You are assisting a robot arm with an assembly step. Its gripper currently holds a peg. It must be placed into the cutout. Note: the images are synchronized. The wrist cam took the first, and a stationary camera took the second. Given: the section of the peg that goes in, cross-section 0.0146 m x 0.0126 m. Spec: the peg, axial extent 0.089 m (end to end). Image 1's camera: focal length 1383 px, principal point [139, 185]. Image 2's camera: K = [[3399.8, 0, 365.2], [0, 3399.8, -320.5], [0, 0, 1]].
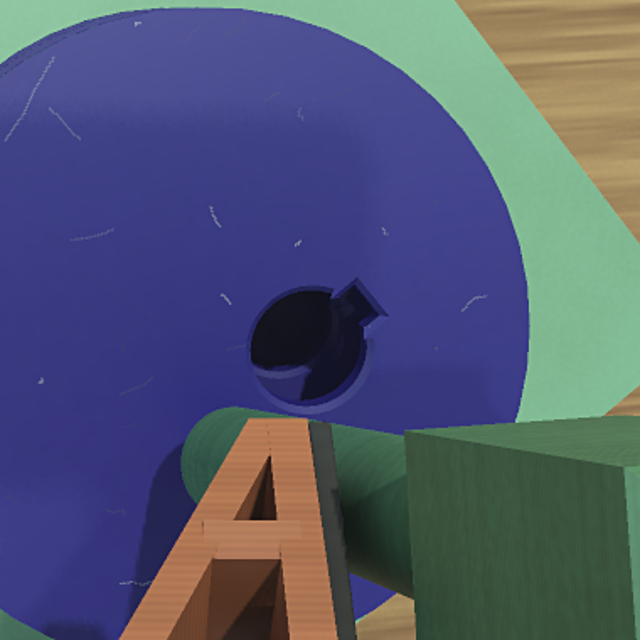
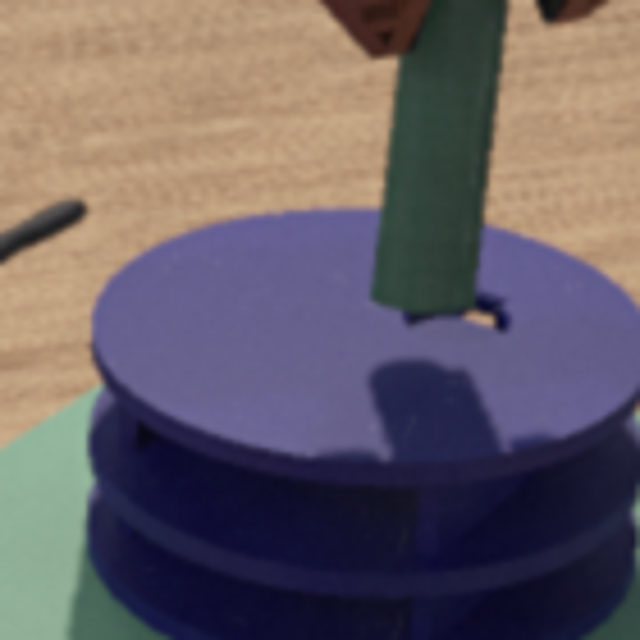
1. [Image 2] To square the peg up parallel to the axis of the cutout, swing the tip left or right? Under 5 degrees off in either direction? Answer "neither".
neither

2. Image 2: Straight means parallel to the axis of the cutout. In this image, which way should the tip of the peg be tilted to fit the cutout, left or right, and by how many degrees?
Right, 3 degrees

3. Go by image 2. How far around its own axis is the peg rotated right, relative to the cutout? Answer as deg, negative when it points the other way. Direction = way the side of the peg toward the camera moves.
-39

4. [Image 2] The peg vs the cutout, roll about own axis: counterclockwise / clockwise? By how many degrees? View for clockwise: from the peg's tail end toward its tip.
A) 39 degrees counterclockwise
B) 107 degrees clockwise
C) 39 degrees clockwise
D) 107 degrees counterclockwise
C

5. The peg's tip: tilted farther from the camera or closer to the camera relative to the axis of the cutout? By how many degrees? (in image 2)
closer, 15 degrees

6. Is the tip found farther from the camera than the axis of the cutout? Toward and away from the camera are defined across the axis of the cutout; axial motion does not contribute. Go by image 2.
no

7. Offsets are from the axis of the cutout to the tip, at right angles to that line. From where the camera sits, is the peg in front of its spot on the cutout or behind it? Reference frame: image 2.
in front

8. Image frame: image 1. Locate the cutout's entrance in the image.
[310, 350]

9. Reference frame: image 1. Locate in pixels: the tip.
[233, 462]

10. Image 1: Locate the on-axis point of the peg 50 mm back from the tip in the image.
[440, 523]

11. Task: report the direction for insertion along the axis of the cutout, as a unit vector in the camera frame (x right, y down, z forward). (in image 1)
[-0.12, -0.12, 0.99]

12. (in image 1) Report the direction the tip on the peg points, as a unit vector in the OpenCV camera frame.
[-0.26, 0.10, 0.96]

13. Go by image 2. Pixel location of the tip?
[414, 303]

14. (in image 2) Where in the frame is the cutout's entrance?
[457, 318]

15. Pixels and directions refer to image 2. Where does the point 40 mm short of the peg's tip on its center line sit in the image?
[448, 18]

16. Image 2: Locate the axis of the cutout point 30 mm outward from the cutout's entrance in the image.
[468, 124]

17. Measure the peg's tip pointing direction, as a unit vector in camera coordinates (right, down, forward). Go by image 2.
[-0.12, 0.99, 0.01]

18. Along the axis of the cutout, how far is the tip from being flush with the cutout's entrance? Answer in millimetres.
8.6 mm

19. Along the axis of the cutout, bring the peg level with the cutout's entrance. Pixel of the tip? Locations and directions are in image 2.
[411, 360]

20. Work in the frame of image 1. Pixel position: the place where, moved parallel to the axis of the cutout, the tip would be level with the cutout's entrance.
[220, 439]
